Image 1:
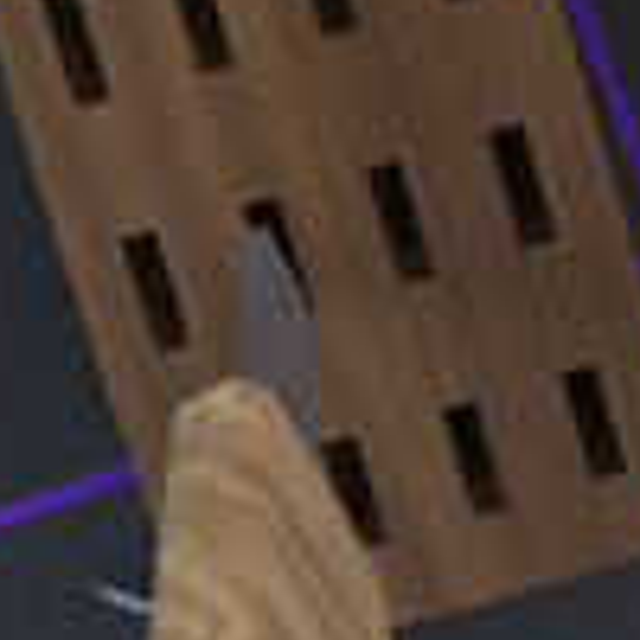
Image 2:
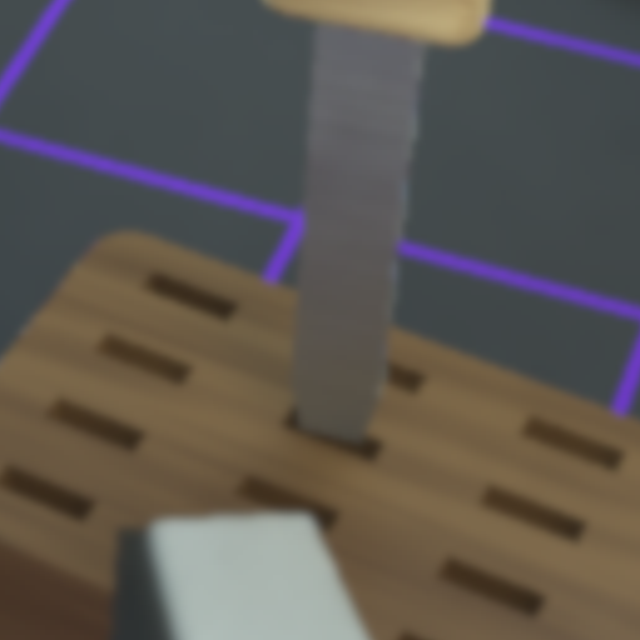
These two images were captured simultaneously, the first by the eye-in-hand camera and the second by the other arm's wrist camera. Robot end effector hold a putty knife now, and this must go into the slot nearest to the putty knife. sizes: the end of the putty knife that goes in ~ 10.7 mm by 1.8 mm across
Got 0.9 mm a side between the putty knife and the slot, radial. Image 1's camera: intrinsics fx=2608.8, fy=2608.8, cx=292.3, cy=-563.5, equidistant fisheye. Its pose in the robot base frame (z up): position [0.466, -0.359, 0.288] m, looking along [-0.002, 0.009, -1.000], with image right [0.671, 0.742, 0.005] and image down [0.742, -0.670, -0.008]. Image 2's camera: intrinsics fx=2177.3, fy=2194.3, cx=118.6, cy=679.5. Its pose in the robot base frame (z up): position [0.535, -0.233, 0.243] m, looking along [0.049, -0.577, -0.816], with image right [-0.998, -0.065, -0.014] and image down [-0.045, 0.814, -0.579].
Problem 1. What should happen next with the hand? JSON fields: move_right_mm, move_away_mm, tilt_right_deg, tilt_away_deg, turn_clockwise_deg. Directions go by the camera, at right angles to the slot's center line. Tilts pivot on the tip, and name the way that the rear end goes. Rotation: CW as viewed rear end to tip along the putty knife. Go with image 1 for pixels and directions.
{"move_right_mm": -0.1, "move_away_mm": -0.1, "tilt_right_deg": 0, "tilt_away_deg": 0, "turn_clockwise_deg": 11}
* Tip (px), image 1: (278, 260)
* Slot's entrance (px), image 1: (277, 259)
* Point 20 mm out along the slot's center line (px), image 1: (277, 325)
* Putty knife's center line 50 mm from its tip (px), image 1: (278, 448)
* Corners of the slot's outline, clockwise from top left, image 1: (240, 205), (276, 194), (314, 311), (278, 322)
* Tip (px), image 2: (331, 433)
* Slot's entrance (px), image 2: (332, 433)
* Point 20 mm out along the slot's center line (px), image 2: (344, 315)
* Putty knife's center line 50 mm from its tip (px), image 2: (363, 105)
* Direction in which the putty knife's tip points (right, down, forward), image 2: [0.01, 0.58, 0.82]
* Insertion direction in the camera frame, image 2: [0.01, 0.58, 0.82]
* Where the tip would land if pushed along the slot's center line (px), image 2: (331, 434)
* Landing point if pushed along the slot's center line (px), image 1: (278, 259)

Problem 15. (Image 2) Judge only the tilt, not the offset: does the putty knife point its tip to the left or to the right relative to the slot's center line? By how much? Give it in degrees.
0°
